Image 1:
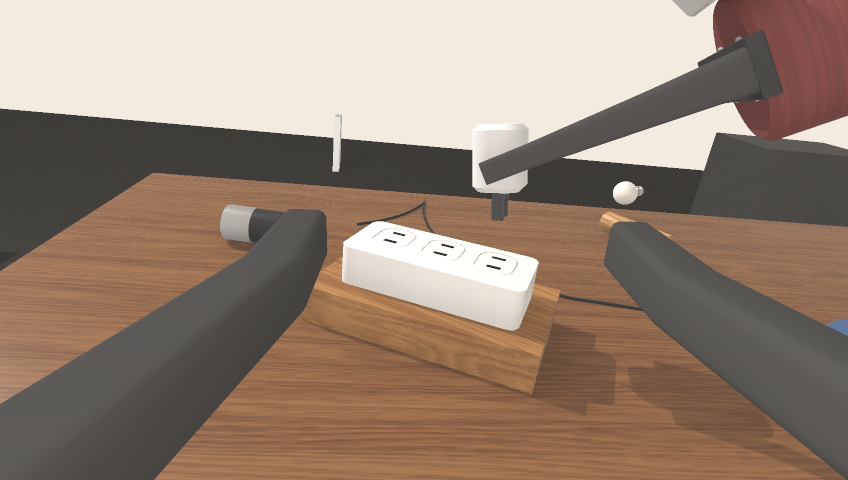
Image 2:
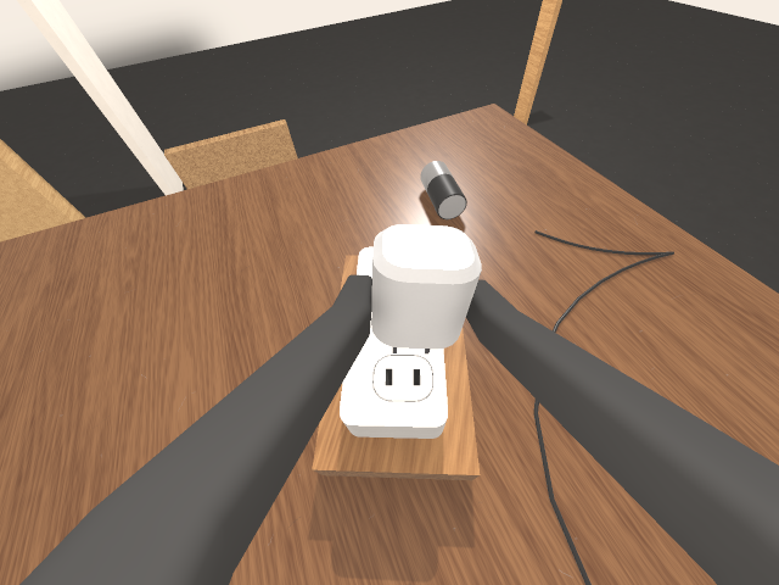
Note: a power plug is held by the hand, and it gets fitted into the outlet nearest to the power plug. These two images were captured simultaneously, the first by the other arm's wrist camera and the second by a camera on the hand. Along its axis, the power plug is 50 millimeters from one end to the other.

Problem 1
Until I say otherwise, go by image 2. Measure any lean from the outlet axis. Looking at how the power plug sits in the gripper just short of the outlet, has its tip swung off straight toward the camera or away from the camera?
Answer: Its tip has swung 10° toward the camera.
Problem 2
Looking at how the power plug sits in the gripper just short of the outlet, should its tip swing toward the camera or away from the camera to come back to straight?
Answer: Its tip should swing 10° away from the camera.
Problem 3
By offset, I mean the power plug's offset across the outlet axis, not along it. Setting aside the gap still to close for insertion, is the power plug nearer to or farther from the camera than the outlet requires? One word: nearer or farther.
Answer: farther
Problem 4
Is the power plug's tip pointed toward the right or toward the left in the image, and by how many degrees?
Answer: Toward the left, 7°
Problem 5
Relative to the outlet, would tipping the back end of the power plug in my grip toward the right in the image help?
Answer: No
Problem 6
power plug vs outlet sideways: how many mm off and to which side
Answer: 3.7 mm, right
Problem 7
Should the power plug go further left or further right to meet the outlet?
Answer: left
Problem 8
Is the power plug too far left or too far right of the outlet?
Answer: right
